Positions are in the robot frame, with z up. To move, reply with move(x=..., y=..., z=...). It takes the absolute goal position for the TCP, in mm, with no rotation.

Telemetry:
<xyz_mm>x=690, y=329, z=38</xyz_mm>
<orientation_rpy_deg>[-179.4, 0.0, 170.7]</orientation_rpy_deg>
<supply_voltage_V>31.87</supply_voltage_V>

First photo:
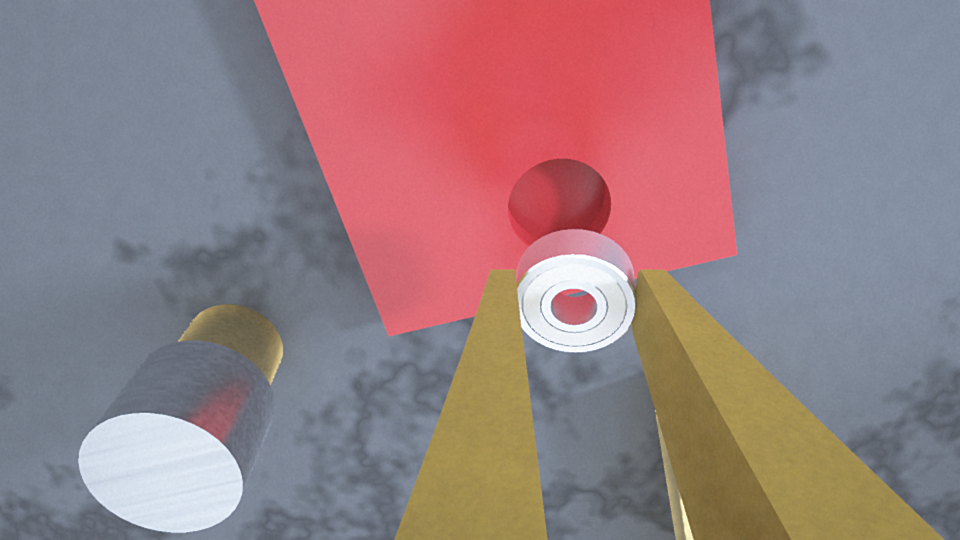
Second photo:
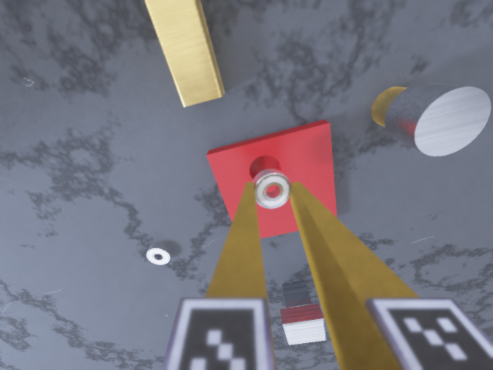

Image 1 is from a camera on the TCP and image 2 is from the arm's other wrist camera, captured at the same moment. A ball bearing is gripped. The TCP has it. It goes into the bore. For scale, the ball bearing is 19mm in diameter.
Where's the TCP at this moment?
x=690, y=329, z=38
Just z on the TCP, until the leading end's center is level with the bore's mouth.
move(x=690, y=329, z=14)
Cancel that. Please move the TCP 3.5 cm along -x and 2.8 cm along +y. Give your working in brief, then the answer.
Now at x=690, y=329, z=38
Move by x=-35, y=28, z=0
x: 690 - 35 = 655
y: 329 + 28 = 357
z: 38 + 0 = 38
So: move(x=655, y=357, z=38)
